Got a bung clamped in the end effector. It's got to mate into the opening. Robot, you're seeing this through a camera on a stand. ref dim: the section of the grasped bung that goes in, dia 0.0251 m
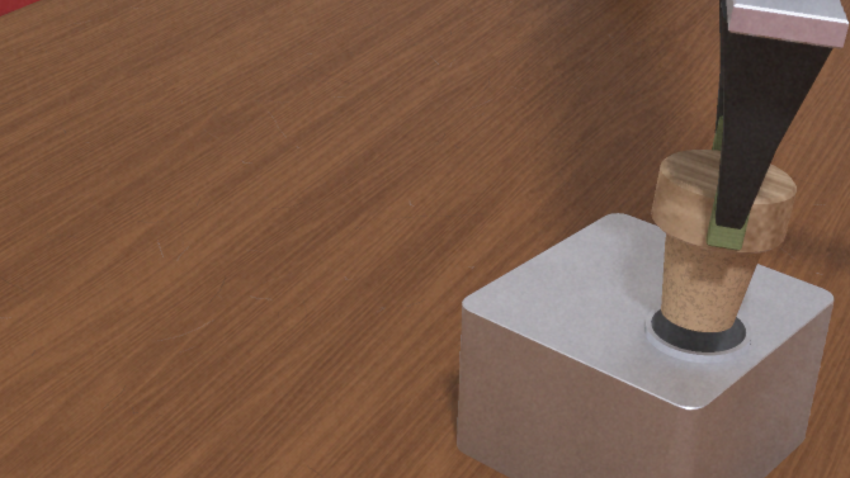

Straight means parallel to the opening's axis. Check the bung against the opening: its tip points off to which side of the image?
Left

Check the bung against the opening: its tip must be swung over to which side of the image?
Right

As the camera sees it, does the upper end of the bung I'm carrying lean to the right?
Yes

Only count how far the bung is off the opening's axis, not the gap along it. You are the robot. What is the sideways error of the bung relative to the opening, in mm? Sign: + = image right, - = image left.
-0.8 mm

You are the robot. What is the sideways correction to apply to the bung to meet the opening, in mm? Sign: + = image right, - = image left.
+0.8 mm

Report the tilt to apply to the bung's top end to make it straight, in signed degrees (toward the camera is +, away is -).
+5°
